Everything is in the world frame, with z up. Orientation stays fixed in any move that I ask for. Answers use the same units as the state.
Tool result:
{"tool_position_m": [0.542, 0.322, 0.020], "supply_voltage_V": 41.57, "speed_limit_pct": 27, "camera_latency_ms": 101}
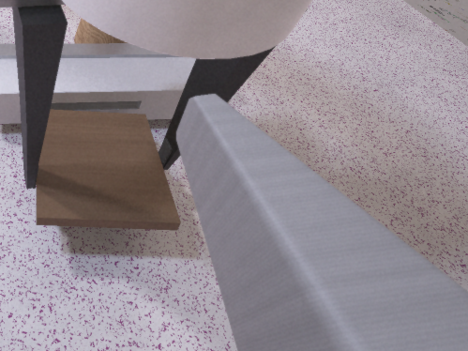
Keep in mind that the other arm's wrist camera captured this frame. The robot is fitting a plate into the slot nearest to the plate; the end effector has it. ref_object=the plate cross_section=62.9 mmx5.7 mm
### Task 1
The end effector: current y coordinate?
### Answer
0.322
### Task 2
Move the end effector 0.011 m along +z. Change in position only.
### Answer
[0.000, 0.000, 0.011]
